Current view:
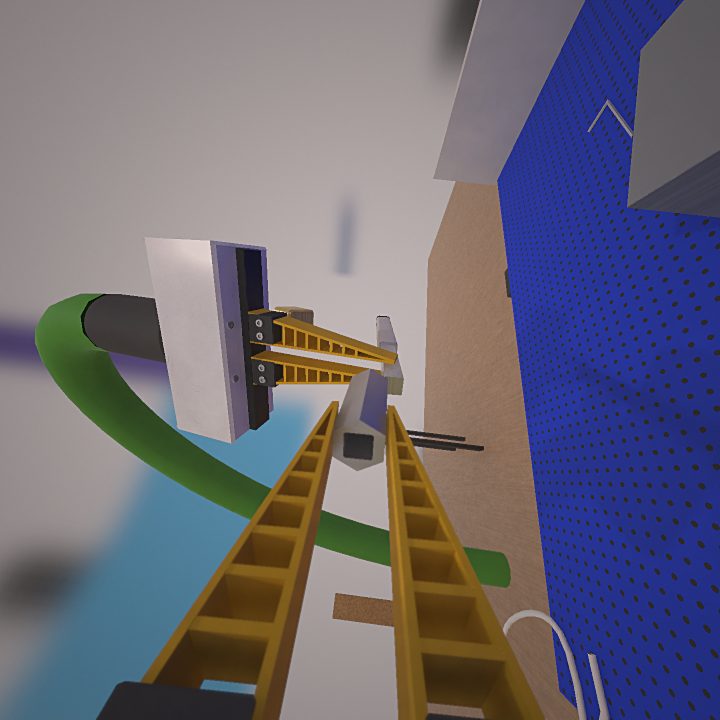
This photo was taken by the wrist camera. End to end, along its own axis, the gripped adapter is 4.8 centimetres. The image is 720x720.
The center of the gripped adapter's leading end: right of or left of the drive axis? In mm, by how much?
11.6 mm left
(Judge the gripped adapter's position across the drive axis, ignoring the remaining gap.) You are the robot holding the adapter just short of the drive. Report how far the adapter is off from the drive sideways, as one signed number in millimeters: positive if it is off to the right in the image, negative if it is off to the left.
-11.6 mm
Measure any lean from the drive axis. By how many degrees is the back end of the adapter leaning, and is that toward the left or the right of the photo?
4°, toward the left.
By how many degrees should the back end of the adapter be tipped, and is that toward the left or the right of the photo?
4°, toward the right.
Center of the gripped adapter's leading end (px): (369, 387)
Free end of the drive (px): (393, 386)
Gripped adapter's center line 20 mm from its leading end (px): (365, 406)
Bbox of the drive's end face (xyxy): [382, 376, 404, 395]
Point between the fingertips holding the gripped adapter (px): (362, 416)
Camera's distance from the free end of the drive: 13.7 cm
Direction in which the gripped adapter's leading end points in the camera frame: [0.11, -0.32, 0.94]
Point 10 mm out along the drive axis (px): (394, 395)
